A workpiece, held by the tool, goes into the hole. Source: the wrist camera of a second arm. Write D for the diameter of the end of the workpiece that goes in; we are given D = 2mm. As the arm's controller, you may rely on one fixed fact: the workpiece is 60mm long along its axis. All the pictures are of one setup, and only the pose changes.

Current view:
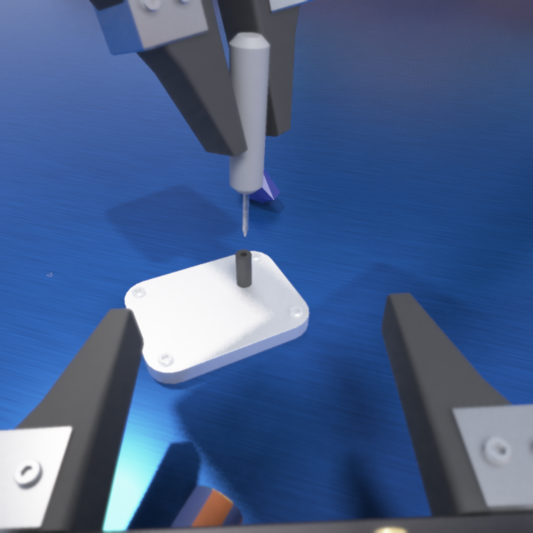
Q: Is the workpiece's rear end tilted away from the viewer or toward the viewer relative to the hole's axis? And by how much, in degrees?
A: away, 2 deg
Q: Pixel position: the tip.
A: (245, 236)
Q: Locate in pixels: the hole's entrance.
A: (243, 254)

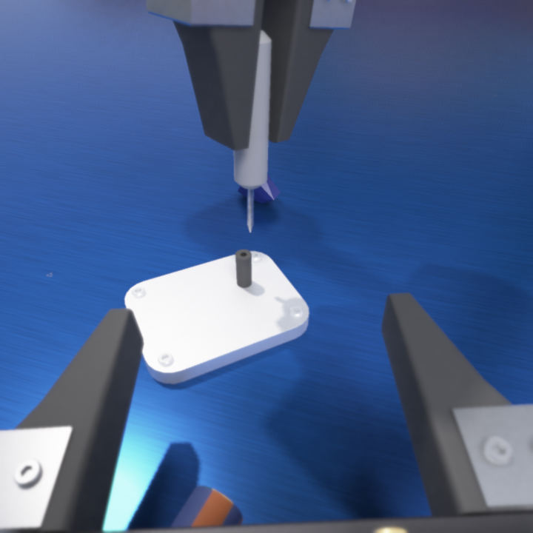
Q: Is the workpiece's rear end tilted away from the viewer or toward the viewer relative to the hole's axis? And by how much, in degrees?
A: away, 4 deg
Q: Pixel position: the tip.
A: (250, 232)
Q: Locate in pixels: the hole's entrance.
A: (243, 254)

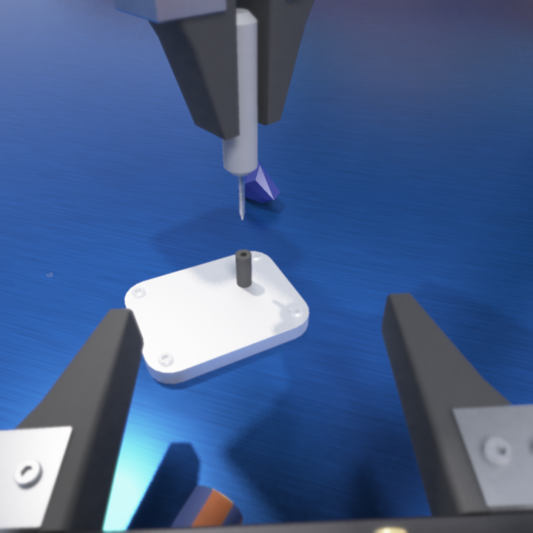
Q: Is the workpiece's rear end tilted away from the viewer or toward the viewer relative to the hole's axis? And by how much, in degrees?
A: 0 deg
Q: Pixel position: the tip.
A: (242, 219)
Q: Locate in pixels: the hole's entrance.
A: (243, 254)

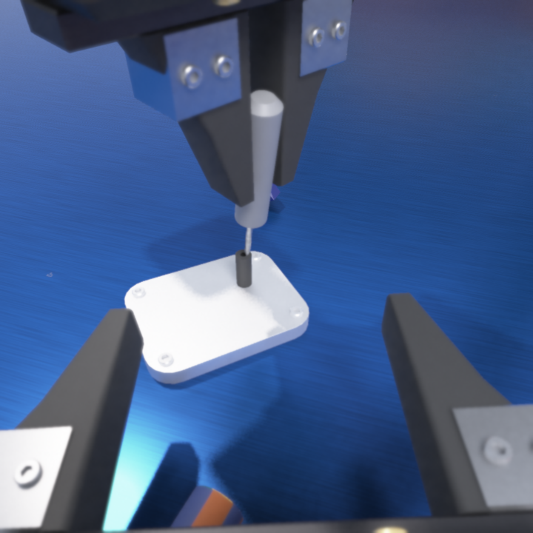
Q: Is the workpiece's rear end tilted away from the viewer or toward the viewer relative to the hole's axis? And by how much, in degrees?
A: toward, 12 deg
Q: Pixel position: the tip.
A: (246, 256)
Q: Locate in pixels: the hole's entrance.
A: (243, 254)

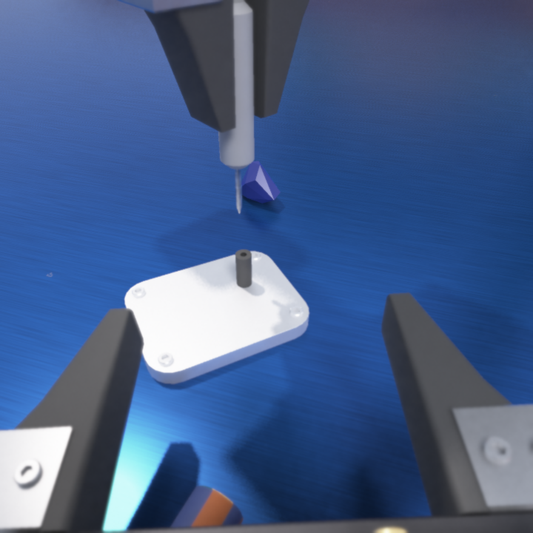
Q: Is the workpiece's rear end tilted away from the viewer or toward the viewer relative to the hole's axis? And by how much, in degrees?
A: 0 deg
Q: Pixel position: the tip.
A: (239, 213)
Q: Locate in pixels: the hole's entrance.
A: (243, 254)

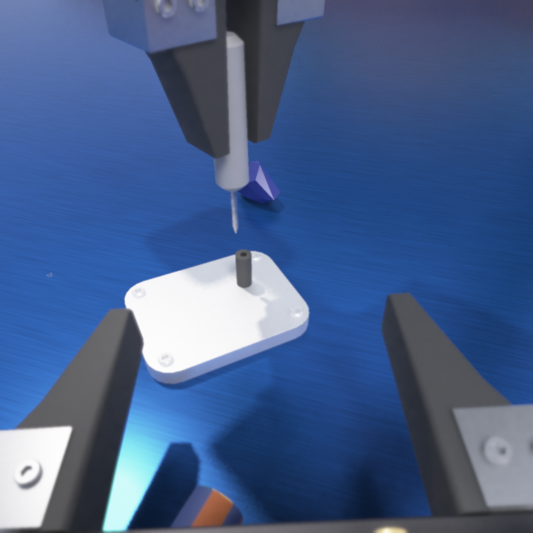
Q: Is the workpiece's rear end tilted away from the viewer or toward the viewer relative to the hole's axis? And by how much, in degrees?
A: away, 1 deg
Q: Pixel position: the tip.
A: (235, 233)
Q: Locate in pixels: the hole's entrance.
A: (243, 254)

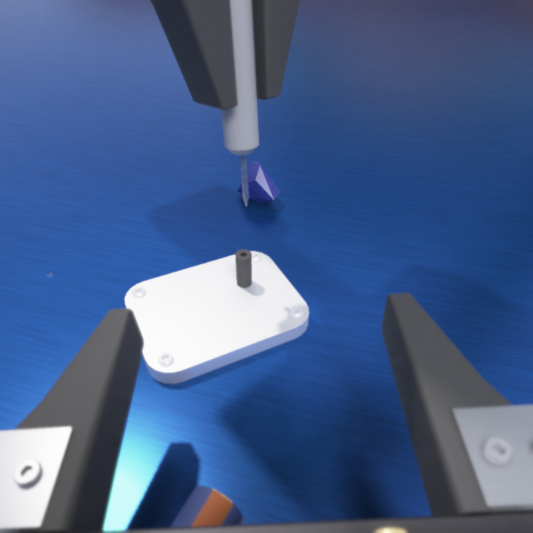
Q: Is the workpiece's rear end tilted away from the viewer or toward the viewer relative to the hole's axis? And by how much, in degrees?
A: away, 8 deg
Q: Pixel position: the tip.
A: (246, 206)
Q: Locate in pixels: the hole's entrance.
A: (243, 254)

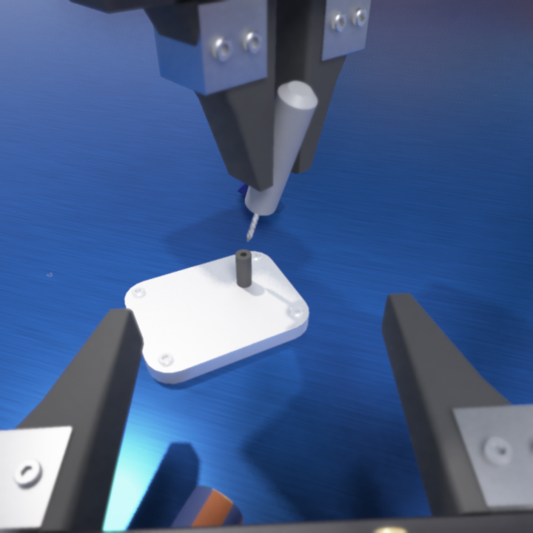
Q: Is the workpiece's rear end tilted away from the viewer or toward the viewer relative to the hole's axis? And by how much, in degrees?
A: toward, 15 deg
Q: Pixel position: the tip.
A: (247, 241)
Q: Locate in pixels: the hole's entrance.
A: (243, 254)
